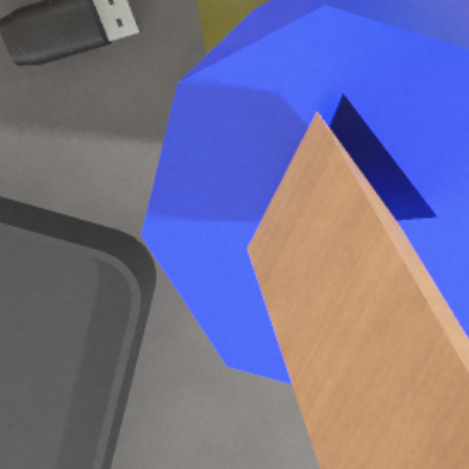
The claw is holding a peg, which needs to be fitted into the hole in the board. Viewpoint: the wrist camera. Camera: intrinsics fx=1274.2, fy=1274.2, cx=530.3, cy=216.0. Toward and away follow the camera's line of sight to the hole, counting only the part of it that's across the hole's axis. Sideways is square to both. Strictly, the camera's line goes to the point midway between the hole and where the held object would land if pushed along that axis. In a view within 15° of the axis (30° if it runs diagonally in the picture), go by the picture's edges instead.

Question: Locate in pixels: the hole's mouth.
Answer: [354, 181]
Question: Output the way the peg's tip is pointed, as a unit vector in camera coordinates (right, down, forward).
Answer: [-0.33, -0.39, 0.86]
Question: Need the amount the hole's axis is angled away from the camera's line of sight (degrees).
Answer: 18°
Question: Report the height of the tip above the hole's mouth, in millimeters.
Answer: 4.5 mm
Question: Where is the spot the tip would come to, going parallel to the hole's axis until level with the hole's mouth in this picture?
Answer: [324, 184]
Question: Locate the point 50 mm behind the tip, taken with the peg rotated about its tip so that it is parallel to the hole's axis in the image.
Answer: [265, 328]
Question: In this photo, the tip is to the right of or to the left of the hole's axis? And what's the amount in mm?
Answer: Left, 4.1 mm
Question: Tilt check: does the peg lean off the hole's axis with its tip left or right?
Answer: Left
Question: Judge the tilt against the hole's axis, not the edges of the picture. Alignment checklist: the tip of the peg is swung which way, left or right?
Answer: left
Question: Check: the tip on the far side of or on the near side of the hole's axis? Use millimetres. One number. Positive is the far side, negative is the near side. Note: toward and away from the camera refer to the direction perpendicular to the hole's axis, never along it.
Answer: 2.3
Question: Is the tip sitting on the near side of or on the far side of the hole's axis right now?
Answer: Far side
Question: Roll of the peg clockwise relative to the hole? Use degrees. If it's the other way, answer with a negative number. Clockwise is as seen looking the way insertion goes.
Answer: 4
